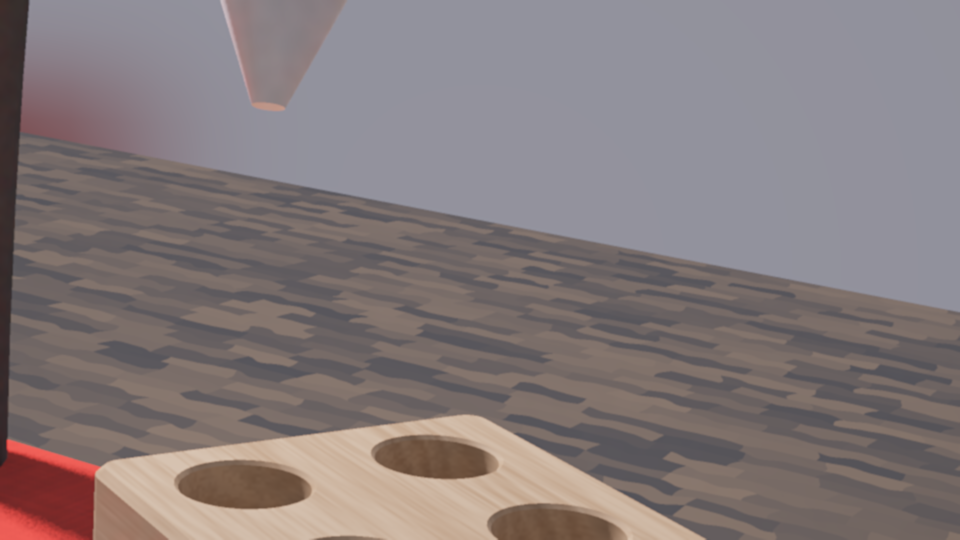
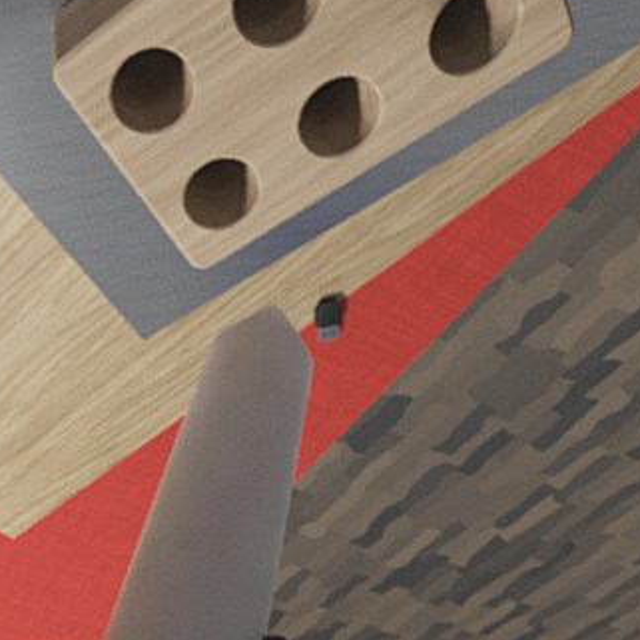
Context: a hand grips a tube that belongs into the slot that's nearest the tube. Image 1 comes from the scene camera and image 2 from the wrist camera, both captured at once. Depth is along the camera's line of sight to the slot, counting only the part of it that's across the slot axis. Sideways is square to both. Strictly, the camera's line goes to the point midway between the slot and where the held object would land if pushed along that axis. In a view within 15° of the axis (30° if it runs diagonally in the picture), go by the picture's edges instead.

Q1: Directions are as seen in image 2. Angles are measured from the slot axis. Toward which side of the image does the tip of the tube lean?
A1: Right
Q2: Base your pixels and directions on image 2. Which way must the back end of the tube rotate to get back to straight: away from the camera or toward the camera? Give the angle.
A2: Away from the camera, 10.6°
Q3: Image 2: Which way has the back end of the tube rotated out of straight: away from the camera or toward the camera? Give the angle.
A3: Toward the camera, 10.6°
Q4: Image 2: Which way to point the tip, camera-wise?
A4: Toward the camera.
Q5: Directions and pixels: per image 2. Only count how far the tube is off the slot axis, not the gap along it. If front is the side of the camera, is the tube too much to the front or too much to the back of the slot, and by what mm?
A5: Too much to the front, 0.9 mm.
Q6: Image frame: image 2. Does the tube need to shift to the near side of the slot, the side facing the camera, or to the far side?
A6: far
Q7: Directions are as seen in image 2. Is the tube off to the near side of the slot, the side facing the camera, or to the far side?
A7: near
